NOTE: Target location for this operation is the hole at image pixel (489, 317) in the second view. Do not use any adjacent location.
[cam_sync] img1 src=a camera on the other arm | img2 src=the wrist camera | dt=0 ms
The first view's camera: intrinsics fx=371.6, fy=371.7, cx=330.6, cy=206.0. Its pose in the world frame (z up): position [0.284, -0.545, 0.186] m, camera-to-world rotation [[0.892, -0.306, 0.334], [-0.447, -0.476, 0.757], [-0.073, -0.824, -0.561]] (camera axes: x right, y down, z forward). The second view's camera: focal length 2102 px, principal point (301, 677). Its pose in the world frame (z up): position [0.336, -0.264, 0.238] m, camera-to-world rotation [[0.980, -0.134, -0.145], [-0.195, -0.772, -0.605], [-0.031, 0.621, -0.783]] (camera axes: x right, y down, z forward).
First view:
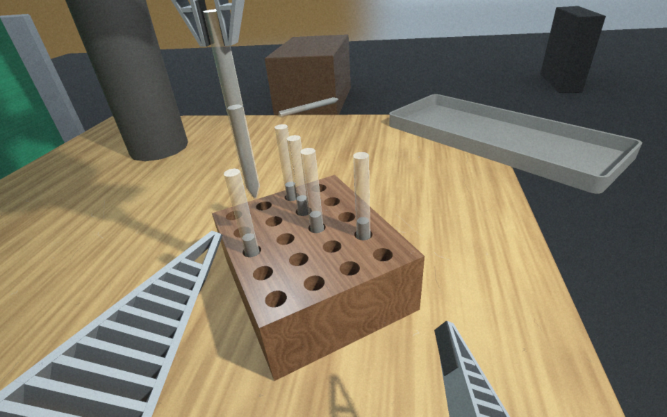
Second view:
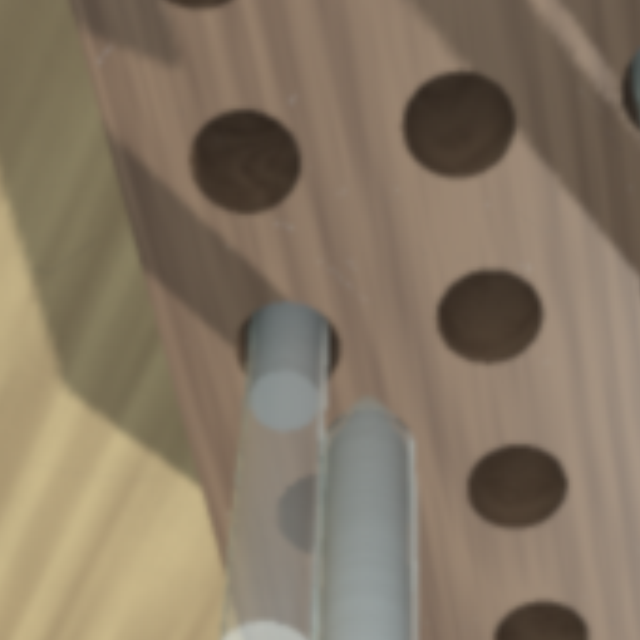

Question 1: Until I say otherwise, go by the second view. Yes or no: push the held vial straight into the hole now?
No. Move the held vial 12.0 mm right and 7.4 mm farther from the camera. Then slide it straight in.
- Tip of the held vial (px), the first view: (255, 198)
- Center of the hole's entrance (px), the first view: (285, 238)
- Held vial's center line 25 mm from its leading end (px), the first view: (246, 159)
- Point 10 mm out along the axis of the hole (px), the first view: (283, 225)
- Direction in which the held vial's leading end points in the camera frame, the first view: [0.07, 0.82, 0.56]
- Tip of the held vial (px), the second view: (368, 405)
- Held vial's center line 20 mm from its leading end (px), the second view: (366, 530)
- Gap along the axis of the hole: 28.8 mm
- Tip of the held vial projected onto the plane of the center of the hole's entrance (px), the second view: (370, 257)
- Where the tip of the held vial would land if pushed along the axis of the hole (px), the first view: (263, 237)
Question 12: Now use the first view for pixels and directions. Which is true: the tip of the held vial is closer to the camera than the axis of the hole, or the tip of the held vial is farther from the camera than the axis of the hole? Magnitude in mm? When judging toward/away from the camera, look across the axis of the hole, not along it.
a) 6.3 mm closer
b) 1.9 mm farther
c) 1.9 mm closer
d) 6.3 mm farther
d
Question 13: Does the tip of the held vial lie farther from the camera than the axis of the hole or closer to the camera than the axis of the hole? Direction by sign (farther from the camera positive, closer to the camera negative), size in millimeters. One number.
6.3
